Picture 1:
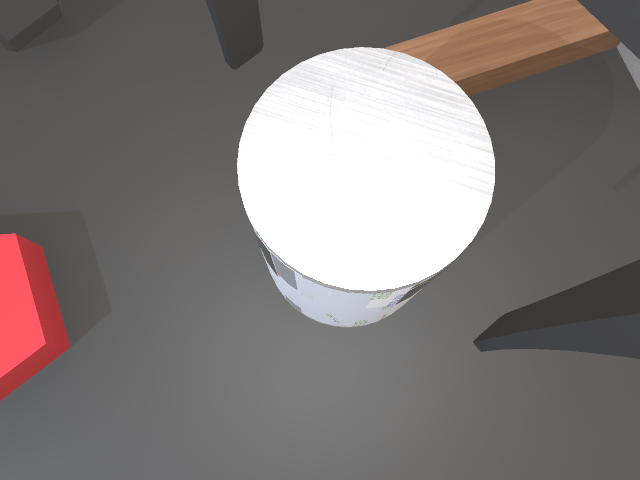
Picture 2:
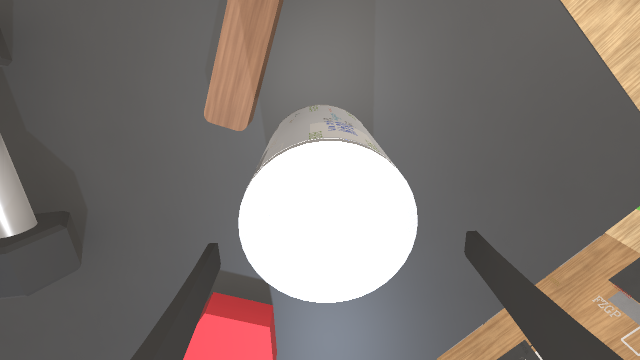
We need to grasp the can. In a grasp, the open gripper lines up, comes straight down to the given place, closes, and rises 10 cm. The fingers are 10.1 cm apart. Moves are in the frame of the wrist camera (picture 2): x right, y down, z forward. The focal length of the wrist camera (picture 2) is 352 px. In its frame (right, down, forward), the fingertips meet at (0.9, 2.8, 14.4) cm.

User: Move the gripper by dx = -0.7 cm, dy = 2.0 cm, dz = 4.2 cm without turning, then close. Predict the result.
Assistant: It slips out as the fingers close.
